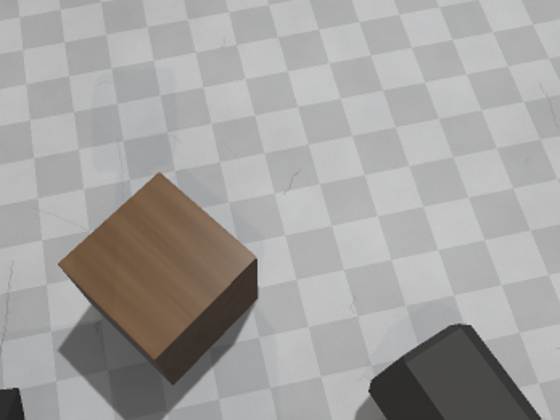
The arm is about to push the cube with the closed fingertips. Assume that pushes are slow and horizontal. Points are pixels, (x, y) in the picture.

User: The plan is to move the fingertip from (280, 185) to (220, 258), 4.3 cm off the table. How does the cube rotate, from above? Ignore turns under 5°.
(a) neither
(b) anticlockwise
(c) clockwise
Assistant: c
